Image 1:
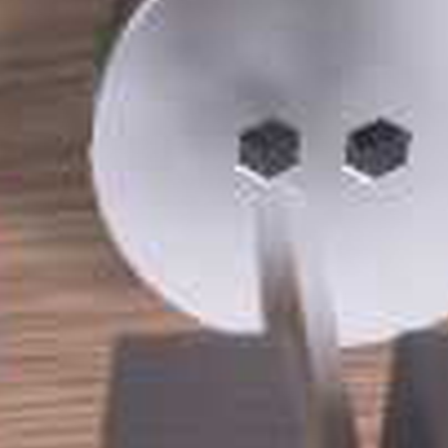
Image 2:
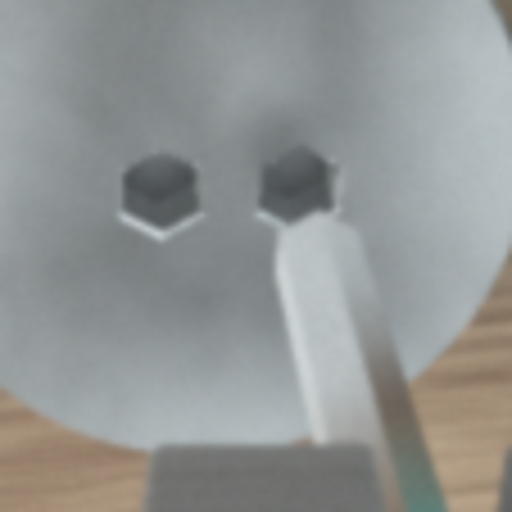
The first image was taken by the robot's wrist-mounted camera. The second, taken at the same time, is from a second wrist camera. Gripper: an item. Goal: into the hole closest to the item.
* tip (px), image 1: (278, 207)
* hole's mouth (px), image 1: (269, 150)
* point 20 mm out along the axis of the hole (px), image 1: (288, 278)
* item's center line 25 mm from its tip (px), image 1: (308, 399)
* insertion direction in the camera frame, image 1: [0.03, -0.63, 0.78]
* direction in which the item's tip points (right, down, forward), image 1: [0.03, -0.63, 0.78]
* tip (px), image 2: (315, 250)
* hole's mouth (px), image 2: (299, 190)
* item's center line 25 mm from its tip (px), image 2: (373, 460)
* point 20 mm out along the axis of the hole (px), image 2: (338, 328)
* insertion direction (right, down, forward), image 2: [-0.03, -0.56, 0.83]
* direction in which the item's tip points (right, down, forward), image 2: [-0.03, -0.56, 0.83]
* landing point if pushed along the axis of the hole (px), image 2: (298, 189)
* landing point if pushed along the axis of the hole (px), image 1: (269, 151)
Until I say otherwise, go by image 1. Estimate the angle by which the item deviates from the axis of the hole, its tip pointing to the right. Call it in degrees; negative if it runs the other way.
0
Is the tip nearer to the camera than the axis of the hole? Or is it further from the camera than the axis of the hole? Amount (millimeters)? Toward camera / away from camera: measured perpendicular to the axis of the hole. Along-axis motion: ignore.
further, 0.1 mm
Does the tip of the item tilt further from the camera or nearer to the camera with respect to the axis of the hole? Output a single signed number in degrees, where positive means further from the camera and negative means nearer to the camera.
0
